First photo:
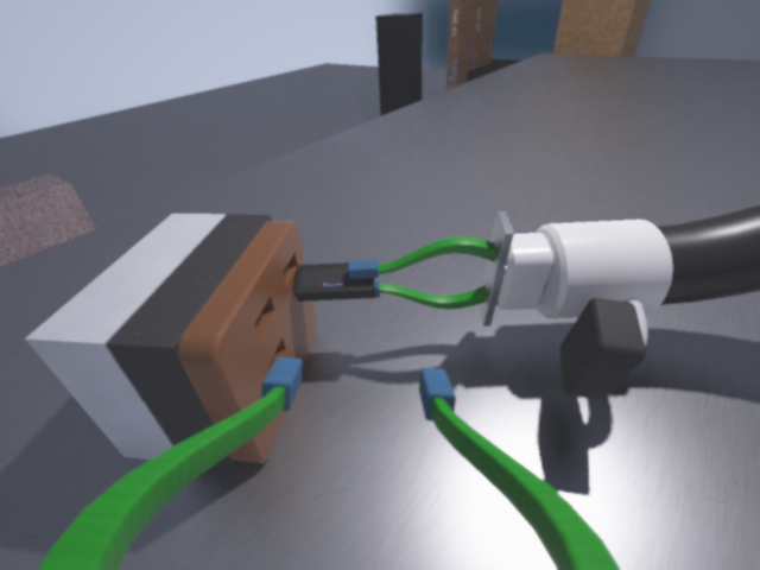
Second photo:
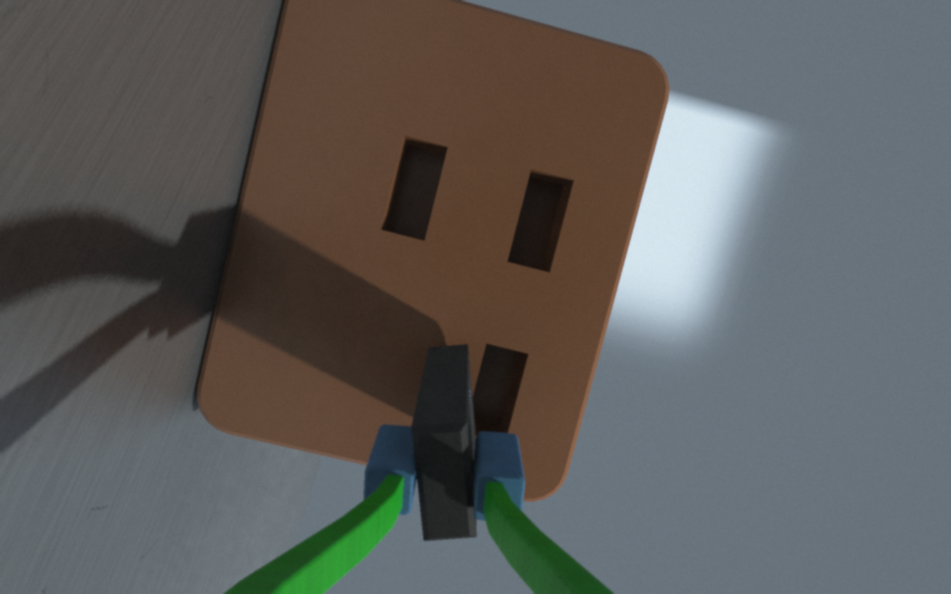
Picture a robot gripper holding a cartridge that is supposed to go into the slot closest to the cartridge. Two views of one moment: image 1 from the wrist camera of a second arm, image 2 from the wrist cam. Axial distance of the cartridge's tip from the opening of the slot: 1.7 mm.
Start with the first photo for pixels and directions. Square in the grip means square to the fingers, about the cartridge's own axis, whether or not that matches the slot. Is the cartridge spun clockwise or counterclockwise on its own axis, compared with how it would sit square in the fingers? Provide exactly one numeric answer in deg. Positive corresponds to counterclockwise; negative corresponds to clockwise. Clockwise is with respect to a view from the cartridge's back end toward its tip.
+9
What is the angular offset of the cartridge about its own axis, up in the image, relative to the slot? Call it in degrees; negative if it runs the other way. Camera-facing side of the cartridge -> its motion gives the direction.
-19
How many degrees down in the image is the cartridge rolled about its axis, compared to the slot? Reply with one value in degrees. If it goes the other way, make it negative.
+19
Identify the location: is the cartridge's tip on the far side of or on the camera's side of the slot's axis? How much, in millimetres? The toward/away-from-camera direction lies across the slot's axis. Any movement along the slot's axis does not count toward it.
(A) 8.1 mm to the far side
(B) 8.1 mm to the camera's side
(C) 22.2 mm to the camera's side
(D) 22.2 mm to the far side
A
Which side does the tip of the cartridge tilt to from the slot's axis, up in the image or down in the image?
down
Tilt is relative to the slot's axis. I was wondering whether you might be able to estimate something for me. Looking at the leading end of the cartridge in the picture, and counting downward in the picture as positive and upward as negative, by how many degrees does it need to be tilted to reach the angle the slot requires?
-4°
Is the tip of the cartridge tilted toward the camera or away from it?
toward
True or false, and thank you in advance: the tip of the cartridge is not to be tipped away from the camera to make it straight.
False
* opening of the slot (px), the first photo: (290, 269)
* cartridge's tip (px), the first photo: (296, 283)
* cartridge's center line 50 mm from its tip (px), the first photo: (365, 280)
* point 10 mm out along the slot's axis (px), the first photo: (304, 269)
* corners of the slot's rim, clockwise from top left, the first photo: (294, 251), (297, 266), (286, 287), (282, 273)
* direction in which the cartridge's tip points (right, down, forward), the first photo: [-1.00, 0.04, 0.03]
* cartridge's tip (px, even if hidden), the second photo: (452, 386)
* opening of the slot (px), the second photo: (495, 393)
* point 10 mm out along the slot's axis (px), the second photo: (498, 401)
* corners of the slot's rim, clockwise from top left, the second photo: (486, 343), (528, 353), (505, 442), (463, 432)
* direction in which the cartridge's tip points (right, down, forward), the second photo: [-0.01, -0.21, 0.98]
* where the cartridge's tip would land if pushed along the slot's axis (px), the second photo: (452, 385)
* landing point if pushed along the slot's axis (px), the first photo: (294, 283)
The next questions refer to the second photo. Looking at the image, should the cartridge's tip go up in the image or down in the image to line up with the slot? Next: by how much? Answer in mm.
down, 2.4 mm
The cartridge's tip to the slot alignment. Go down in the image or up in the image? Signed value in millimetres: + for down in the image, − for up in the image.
+2.4
